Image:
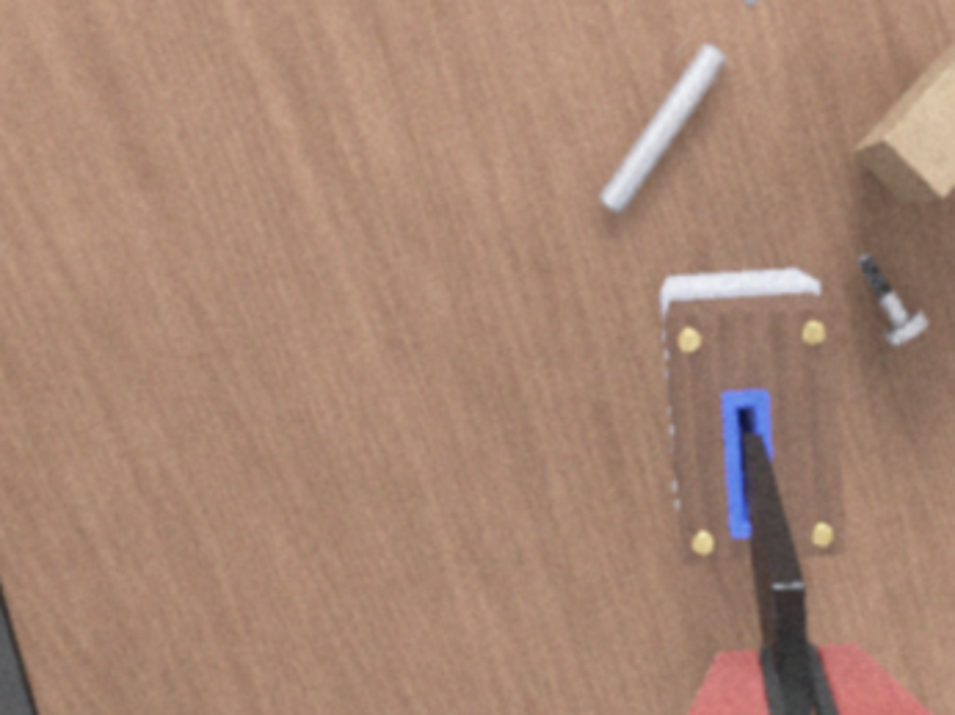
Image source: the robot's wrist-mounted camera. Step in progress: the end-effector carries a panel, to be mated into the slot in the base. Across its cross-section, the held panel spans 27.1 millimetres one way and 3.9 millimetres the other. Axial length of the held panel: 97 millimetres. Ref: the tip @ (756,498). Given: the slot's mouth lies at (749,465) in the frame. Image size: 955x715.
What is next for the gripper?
It's lined up and straight, so slide it straight in.
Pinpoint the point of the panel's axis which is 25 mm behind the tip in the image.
(763,531)
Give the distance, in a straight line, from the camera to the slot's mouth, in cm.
26.6 cm
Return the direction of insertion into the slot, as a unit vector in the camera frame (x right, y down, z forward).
[-0.03, -0.23, 0.97]
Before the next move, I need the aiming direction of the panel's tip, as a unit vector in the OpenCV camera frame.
[-0.03, -0.23, 0.97]
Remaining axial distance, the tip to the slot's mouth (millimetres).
Unclear from nearly end-on: probably 27 to 54 mm. A side view would help.
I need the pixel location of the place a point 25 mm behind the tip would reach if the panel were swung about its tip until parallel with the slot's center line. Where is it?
(763,531)
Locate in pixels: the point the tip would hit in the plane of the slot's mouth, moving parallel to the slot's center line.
(749,465)
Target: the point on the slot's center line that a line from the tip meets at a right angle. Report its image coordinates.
(756,499)
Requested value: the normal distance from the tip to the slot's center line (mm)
0
